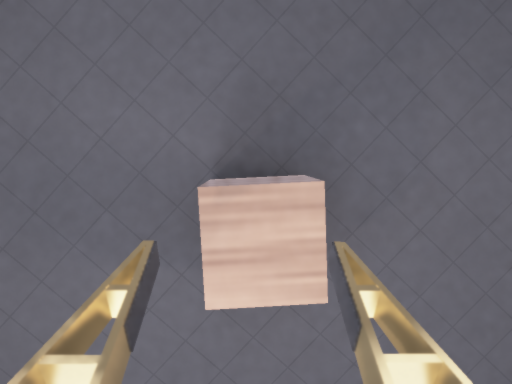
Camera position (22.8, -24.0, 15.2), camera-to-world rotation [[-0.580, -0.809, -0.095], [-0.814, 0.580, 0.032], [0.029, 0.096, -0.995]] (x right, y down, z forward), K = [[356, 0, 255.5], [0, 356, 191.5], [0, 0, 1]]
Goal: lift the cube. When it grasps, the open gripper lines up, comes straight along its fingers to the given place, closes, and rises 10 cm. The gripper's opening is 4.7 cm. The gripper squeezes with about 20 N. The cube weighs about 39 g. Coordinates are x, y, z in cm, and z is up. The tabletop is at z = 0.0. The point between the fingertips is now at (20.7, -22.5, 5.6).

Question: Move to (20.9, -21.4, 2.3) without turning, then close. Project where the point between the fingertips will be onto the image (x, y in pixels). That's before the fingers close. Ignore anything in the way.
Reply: (217, 241)

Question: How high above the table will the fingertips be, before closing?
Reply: 2.3 cm

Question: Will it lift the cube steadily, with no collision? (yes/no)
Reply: no

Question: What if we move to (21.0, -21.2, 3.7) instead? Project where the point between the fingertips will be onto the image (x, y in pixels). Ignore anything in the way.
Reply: (207, 251)
